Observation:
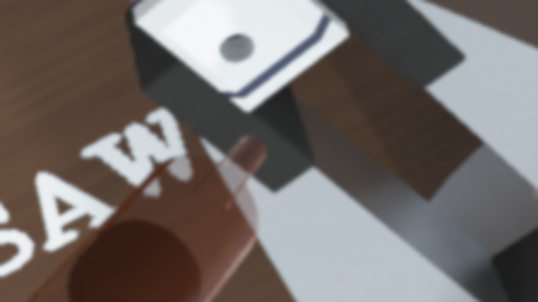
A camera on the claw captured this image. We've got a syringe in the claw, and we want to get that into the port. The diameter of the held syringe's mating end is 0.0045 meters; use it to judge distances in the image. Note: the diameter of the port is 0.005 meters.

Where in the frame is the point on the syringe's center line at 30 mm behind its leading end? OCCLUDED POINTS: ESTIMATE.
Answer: (162, 253)
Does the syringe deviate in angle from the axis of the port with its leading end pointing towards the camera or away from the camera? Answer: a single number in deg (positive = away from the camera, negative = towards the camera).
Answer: 22
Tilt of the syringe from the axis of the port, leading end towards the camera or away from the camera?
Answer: away
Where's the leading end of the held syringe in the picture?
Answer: (252, 149)
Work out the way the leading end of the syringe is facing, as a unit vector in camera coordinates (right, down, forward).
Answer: [0.48, -0.34, 0.81]
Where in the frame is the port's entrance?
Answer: (236, 48)
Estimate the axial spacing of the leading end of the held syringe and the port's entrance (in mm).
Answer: 20.6 mm
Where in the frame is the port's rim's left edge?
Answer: (218, 52)
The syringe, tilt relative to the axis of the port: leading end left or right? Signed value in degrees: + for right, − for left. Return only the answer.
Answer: 24
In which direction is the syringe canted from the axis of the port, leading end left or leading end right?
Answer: right
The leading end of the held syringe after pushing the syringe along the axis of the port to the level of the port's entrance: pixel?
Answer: (228, 52)
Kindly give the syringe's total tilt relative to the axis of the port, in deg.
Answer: 32°
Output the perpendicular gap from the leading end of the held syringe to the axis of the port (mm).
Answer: 1.2 mm
